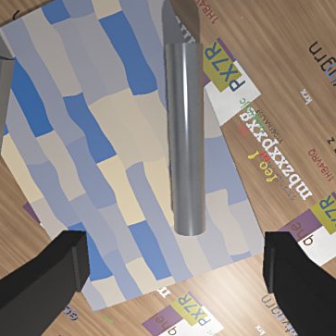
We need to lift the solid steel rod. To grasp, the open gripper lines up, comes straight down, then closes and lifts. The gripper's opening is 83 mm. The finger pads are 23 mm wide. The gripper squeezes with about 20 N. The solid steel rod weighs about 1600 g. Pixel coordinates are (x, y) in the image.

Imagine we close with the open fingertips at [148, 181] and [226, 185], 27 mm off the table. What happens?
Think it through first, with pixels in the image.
Way in: clear.
The fingers overlap it by 10 mm from their tips.
They meet a corner or a slope.
That's too steep for friction to hold.
Answer: It slips out of the fingers as they lift.
